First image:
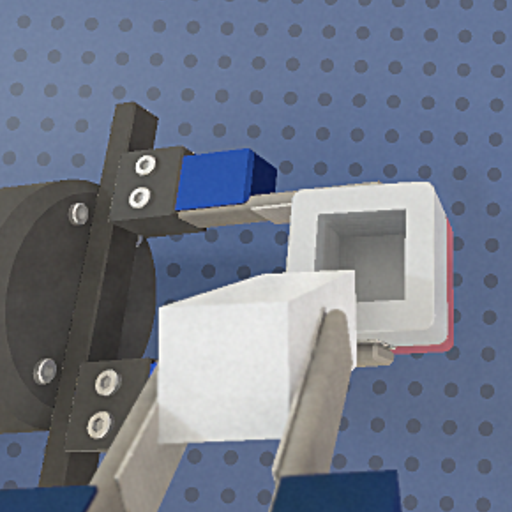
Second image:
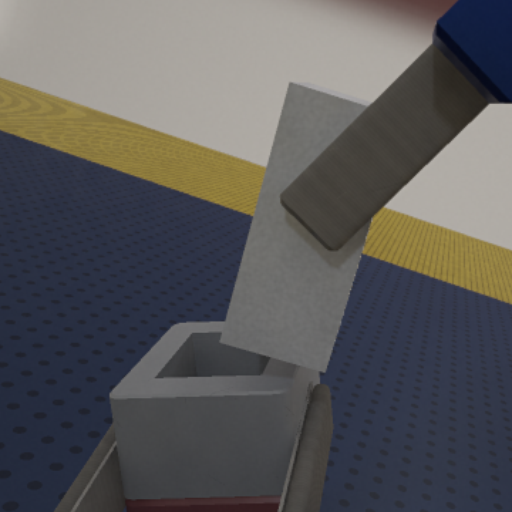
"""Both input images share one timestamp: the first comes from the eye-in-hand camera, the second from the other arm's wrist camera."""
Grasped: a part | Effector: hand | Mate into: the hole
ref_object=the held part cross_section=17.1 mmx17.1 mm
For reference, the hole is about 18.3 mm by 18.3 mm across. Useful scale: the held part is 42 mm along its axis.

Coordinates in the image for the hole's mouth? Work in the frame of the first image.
x=359, y=255

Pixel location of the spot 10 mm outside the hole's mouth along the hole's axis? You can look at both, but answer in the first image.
x=347, y=242

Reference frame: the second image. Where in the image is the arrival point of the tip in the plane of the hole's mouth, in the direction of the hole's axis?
x=286, y=369

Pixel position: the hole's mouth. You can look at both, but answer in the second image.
x=224, y=352

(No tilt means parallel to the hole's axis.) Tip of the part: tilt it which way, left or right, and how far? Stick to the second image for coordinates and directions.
19° to the right

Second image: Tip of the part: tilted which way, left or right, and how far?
19° to the left

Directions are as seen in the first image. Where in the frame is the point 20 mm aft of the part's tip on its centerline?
x=275, y=340

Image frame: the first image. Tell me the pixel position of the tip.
x=309, y=319

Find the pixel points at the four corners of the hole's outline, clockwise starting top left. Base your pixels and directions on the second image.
x=192, y=332, x=283, y=330, x=261, y=375, x=154, y=378

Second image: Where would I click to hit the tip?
x=284, y=336

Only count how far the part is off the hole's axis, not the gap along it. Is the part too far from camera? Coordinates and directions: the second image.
No

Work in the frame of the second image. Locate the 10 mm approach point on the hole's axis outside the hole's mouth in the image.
x=218, y=301

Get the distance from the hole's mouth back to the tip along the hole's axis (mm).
6.2

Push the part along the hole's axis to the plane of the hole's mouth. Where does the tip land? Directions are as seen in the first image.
x=319, y=324

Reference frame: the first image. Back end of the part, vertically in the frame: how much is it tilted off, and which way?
19°, down

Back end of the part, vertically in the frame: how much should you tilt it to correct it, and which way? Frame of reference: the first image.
19°, up
